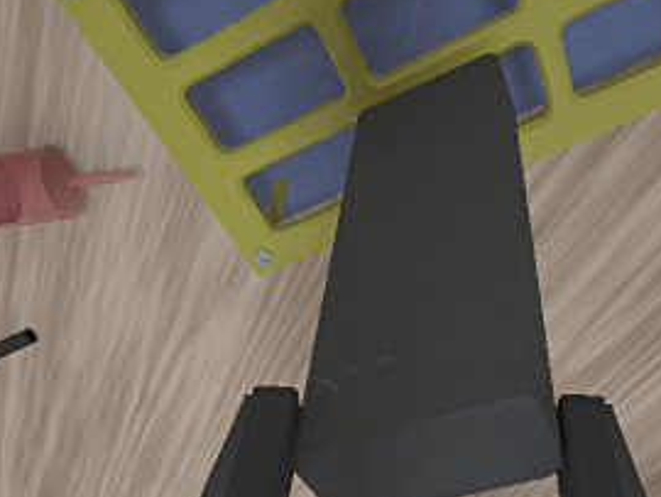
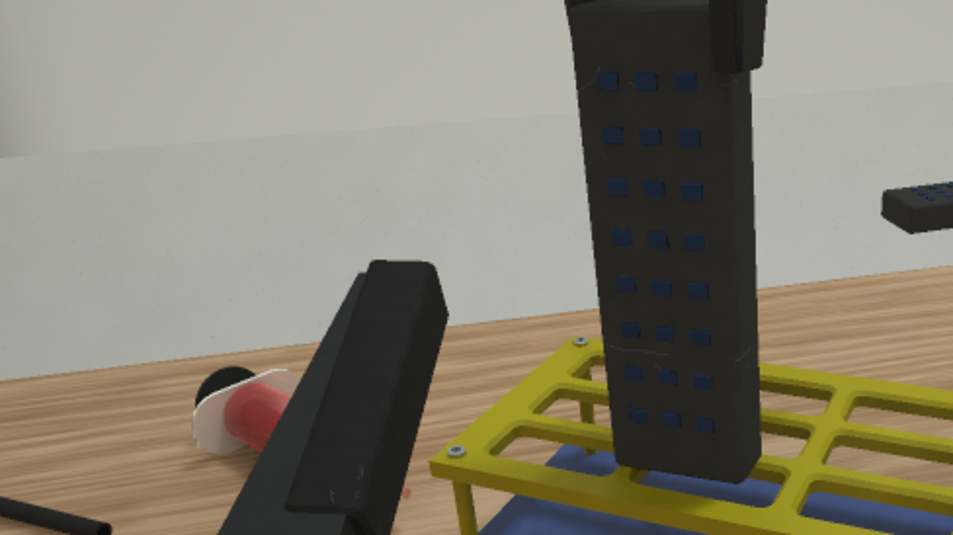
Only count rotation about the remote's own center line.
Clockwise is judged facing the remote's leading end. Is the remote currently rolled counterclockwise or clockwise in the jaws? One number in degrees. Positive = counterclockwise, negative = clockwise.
-24

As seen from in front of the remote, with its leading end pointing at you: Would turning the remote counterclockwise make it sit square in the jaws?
yes

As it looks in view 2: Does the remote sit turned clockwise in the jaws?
no
